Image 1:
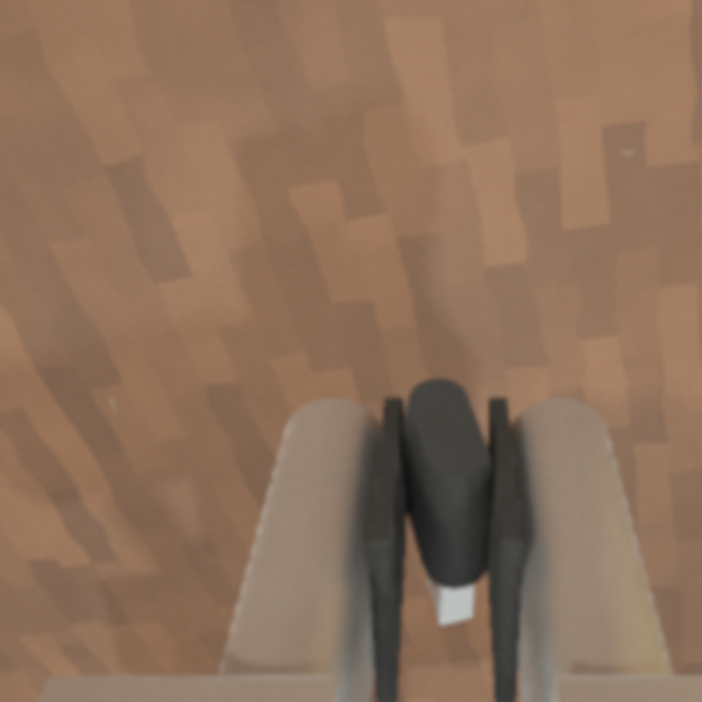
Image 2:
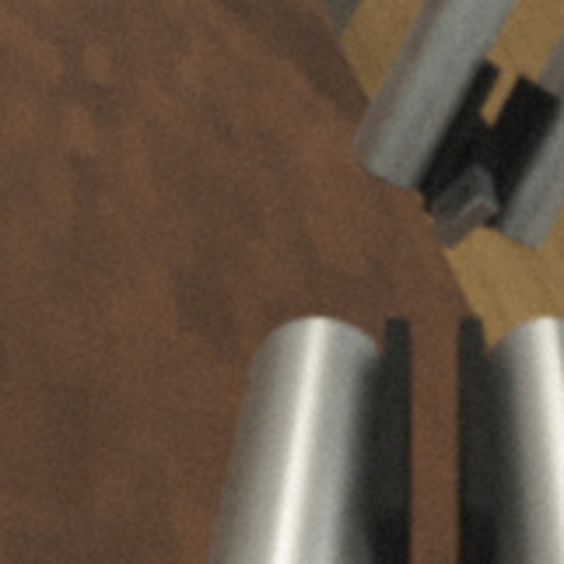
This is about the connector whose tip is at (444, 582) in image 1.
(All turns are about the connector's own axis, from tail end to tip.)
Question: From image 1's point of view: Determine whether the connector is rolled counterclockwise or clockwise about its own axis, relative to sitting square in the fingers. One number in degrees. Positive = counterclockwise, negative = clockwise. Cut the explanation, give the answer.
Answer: 15.6
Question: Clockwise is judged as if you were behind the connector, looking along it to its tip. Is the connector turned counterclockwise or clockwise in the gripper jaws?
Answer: counterclockwise
